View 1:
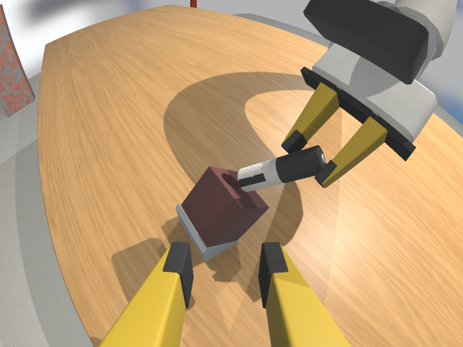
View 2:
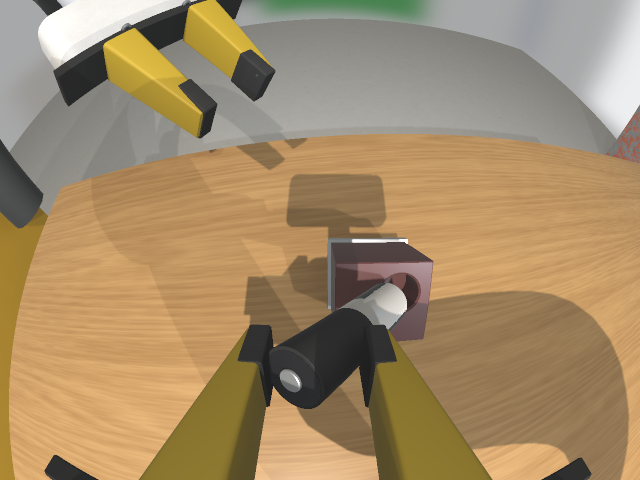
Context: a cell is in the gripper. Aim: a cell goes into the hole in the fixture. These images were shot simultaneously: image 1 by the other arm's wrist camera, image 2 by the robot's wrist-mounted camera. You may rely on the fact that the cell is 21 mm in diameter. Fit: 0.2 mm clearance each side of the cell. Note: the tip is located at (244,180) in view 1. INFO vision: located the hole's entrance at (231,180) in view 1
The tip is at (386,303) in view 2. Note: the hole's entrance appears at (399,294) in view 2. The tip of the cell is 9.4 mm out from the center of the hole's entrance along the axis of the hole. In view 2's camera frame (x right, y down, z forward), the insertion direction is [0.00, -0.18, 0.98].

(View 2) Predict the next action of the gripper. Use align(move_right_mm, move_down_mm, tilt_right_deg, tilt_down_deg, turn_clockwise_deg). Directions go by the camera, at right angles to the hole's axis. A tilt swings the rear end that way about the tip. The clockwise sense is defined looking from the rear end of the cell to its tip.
align(9.2, -0.8, 35, 2, 0)
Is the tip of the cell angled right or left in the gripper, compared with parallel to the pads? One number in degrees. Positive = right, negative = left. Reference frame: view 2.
35
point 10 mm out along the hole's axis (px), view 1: (238,172)
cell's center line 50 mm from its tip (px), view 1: (297,165)
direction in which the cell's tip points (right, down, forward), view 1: [-0.77, 0.23, 0.60]
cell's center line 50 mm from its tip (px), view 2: (330,350)
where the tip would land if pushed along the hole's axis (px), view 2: (382,296)
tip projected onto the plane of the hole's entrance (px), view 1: (238,187)
